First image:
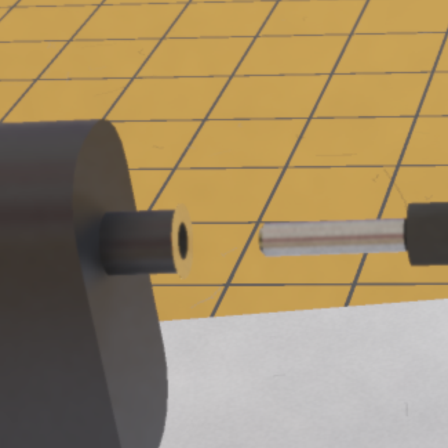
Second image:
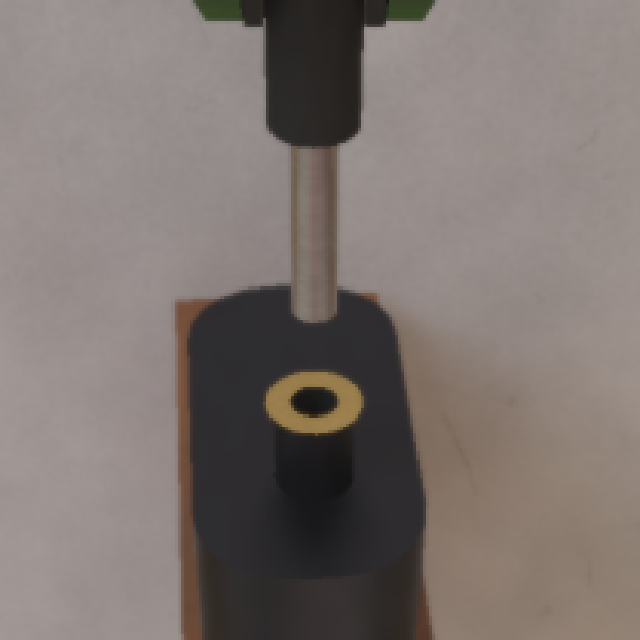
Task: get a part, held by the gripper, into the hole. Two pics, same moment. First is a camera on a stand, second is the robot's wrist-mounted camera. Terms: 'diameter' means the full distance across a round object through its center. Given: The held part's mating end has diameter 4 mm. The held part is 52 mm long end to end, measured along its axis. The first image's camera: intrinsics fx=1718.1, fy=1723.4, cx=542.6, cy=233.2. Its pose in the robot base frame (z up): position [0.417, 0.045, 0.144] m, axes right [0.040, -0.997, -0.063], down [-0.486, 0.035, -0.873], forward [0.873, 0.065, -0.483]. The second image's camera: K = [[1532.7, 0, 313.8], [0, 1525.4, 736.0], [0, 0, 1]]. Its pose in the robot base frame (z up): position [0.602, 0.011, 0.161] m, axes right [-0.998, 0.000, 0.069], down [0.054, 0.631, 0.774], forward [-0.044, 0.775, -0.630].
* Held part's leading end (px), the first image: [261, 240]
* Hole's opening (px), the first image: [182, 241]
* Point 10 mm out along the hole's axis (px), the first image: [265, 238]
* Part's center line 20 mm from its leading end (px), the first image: [427, 234]
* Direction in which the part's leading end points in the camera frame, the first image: [-1.00, 0.04, 0.07]
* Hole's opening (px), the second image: [314, 402]
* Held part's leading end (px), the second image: [314, 314]
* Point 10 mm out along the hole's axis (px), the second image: [314, 311]
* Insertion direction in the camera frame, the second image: [0.00, 0.63, 0.78]
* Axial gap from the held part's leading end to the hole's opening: 9 mm
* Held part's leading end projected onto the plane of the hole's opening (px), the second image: [314, 400]
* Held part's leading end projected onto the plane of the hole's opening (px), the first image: [182, 242]
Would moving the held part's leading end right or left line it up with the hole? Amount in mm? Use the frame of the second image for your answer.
0 mm
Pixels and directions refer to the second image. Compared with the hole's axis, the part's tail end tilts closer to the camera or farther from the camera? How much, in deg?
0°
